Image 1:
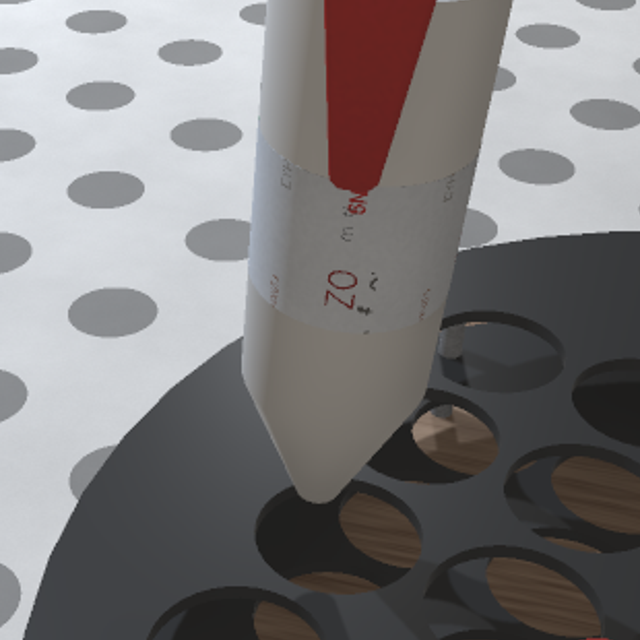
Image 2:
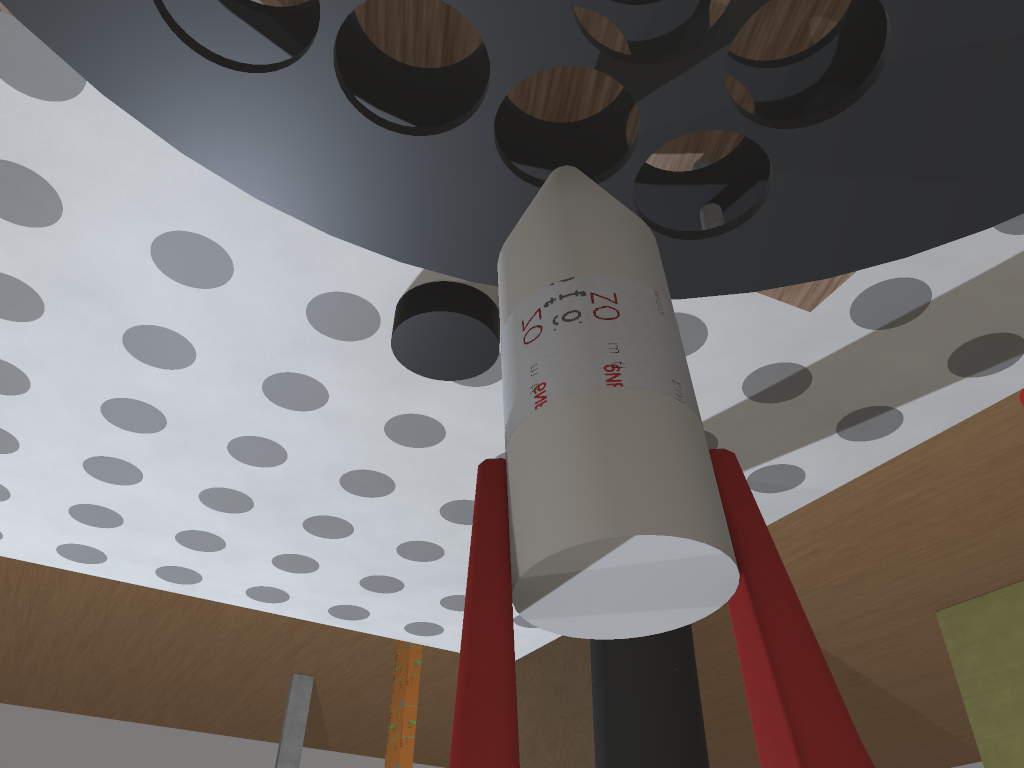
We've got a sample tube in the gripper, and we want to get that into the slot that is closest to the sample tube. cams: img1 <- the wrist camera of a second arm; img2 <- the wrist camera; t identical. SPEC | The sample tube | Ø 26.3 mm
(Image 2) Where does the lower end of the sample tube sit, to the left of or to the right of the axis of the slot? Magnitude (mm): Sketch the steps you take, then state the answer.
Tip at (565, 181), slot at (566, 133)
Gap along the axis ≈ 9.0 mm
Pushed straight in, it lands at (564, 150)
Its miss has a component of 2.6 px to the left
Scale that way ≈ 5.35 px/mm
Offset = 2.6 / 5.35 = 0.5 mm
Final answer: 0.5 mm left
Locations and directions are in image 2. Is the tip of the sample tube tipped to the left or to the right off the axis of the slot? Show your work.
Tip at (565, 181)
50 mm back along its center line: (595, 389)
If it were straight, that would be at (573, 403)
The difference has a component of 22.2 px to the right
At about 7.0 px/mm, that's 22.2 / 7.0 = 3.2 mm
Its rear end leans asin(3.2 / 50) = 4° that way, so its tip points to the left
Final answer: left
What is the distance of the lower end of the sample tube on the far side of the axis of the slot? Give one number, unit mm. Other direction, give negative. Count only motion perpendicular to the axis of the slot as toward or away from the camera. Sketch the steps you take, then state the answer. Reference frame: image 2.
Image 2: tip at (565, 181), slot at (566, 133)
Image 1: tip at (317, 488), slot at (338, 533)
Let g be the gap along the axis, d the offset away from image 2's camera, and s the offset to the right in image 2
s ≈ -0.5 mm
In image 2 it looks 8.4 mm out along the axis: 0.58 g + 0.81 d = 8.4
In image 1 it looks 6.7 mm out along the axis: 0.73 g - 0.04 d - 0.69 s = 6.7
Solving: g = 8.9 mm, d = 4.0 mm
Final answer: 4.0
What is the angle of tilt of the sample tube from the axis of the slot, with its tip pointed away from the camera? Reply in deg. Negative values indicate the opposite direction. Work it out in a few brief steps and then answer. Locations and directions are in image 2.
If it were straight, the sample tube would be seen about 39° from end-on
It's seen about 35° from end-on
Its rear end leans 39 - 35 = 4° nearer to the camera, so its tip points further from the camera
Final answer: 4
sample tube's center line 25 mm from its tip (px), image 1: (335, 363)
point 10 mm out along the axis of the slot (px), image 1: (342, 486)
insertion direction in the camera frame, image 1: [0.00, 0.72, 0.70]
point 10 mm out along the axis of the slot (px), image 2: (567, 167)
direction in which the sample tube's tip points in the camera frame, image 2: [-0.04, -0.76, 0.65]
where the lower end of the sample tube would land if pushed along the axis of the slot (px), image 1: (314, 530)
